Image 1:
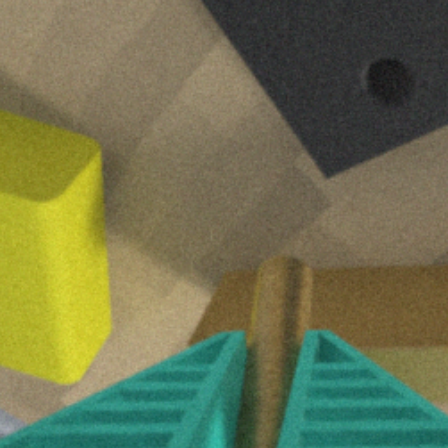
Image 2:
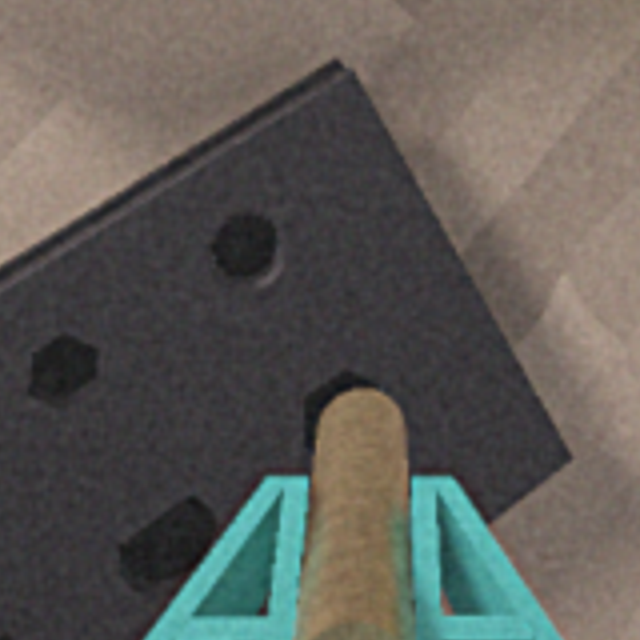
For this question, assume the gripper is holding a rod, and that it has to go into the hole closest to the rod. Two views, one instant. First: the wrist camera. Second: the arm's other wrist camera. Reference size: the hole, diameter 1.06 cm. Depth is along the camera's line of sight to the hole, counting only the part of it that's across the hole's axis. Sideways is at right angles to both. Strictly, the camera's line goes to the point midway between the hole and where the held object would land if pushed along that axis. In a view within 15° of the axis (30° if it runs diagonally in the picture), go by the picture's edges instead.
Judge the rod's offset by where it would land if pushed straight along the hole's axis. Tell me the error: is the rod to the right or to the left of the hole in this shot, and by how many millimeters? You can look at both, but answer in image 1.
To the left, 3.7 millimeters
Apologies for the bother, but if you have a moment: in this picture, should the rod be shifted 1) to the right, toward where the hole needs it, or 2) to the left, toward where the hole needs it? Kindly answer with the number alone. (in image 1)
1
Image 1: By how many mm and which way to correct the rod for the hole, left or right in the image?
3.7 mm right
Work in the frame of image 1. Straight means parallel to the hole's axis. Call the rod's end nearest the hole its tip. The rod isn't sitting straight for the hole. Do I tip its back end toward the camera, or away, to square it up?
Away
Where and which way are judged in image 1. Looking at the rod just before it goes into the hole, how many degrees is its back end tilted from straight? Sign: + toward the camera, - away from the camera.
+4°
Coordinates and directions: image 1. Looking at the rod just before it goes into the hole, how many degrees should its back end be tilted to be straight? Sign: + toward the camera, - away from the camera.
-4°
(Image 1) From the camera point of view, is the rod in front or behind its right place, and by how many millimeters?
Behind, 1.6 mm
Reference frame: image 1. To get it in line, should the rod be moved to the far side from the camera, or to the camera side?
To the camera side, 1.6 mm.
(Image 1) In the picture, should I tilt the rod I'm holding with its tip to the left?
No
